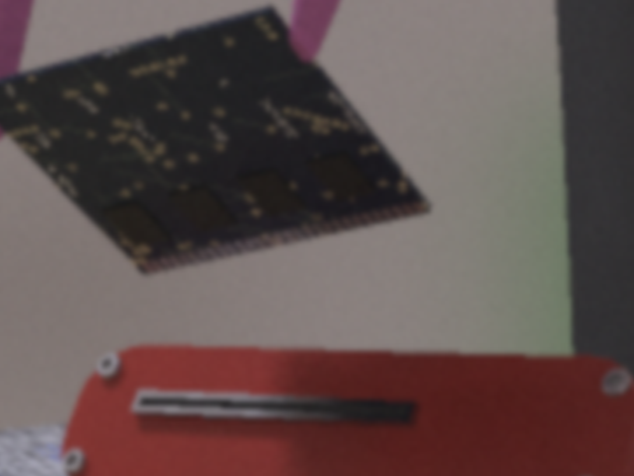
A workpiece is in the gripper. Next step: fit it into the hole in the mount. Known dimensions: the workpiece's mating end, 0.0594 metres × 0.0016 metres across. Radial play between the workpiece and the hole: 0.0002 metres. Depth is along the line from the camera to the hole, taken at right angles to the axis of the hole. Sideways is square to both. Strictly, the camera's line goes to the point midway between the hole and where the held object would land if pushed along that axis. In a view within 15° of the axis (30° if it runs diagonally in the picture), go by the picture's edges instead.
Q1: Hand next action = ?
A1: Turn the workpiece 12.9 degrees clockwise, as seen from its tail end. Move the workpiece 22.5 mm to the left and 8.8 mm nearer to the camera. Then push it straight in.
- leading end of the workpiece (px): (284, 241)
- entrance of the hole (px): (268, 406)
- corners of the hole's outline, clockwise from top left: (144, 396), (404, 406), (401, 416), (141, 405)
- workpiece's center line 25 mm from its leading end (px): (215, 164)
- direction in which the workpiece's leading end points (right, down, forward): [0.48, 0.44, 0.76]
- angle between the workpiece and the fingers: 90.0 degrees
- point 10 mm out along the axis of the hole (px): (242, 379)
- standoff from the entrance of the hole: 19.4 mm
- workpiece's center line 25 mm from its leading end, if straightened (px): (215, 164)
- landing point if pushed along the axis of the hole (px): (334, 297)
